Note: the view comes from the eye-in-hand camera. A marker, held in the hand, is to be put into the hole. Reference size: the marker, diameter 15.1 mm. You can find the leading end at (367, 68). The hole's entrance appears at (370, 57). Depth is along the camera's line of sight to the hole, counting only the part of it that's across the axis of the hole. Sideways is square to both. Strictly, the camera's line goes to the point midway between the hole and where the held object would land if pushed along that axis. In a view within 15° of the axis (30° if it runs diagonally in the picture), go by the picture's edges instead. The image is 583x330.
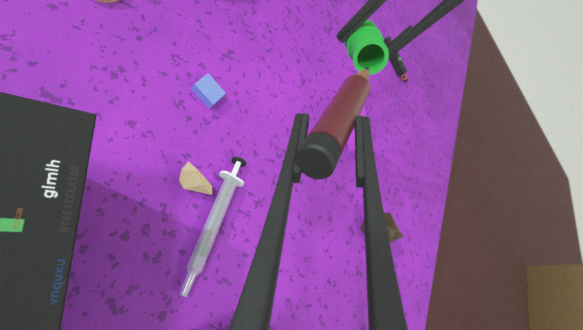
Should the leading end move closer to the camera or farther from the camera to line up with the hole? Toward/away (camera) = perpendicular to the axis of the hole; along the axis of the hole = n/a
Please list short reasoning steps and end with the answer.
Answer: Leading end at (367, 68), hole at (370, 57)
Gap along the axis ≈ 2.5 mm
Pushed straight in, it lands at (366, 66)
Its miss has a component of 6.0 px farther from the camera
Scale that way ≈ 1.52 px/mm
Offset = 6.0 / 1.52 = 3.9 mm
Answer: Closer
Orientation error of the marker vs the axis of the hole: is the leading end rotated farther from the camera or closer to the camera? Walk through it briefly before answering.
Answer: Leading end at (367, 68)
50 mm back along its center line: (349, 99)
If it were straight, that would be at (383, 104)
The difference has a component of 16.6 px closer to the camera
At about 1.78 px/mm, that's 16.6 / 1.78 = 9.3 mm
Its back end leans asin(9.3 / 50) = 11° that way, so its leading end points farther from the camera
Answer: Farther
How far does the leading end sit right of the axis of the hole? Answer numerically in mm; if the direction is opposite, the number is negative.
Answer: -4.2
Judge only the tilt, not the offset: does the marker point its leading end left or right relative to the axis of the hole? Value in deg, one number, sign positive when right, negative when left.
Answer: 15
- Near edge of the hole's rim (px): (365, 45)
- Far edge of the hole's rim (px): (375, 69)
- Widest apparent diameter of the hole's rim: 29 px
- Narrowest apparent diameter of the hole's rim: 25 px
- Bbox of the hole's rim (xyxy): [357, 44, 384, 70]
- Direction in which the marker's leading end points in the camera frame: [0.35, -0.54, 0.77]
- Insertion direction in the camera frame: [0.03, -0.59, 0.80]
